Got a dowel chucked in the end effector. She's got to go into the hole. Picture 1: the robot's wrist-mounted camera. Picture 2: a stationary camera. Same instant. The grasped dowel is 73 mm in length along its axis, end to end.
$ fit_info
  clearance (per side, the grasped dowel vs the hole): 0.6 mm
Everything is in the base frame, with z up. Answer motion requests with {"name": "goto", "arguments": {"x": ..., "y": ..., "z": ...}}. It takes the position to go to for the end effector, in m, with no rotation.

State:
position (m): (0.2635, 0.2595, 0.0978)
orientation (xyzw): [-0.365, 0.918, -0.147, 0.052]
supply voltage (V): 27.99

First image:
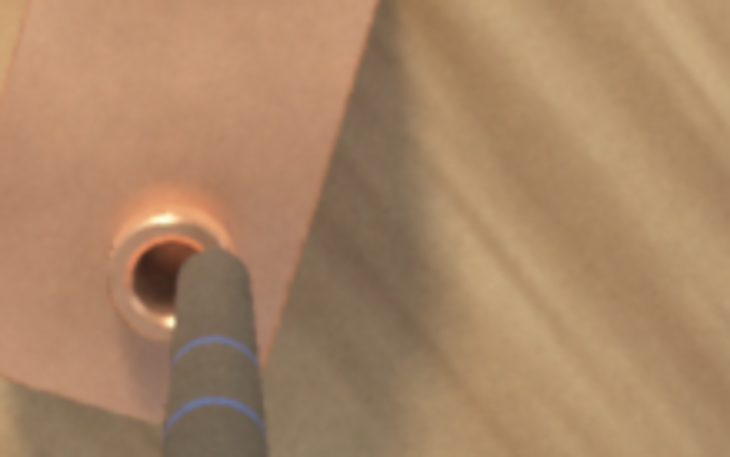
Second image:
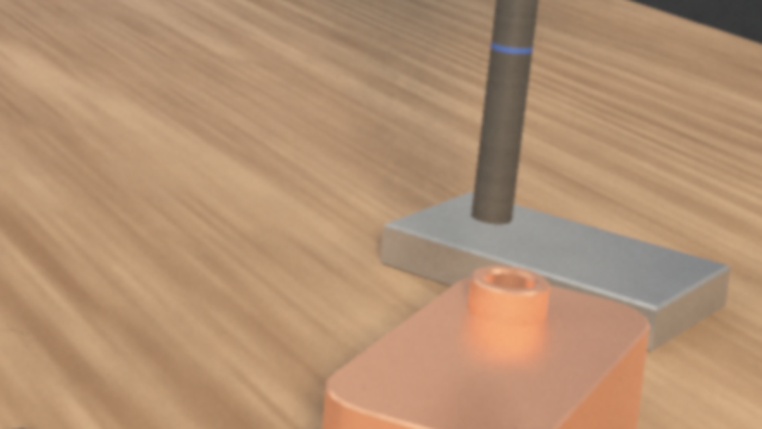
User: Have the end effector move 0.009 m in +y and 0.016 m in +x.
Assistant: {"name": "goto", "arguments": {"x": 0.2795, "y": 0.2685, "z": 0.0978}}
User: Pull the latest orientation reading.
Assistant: [-0.365, 0.918, -0.147, 0.052]
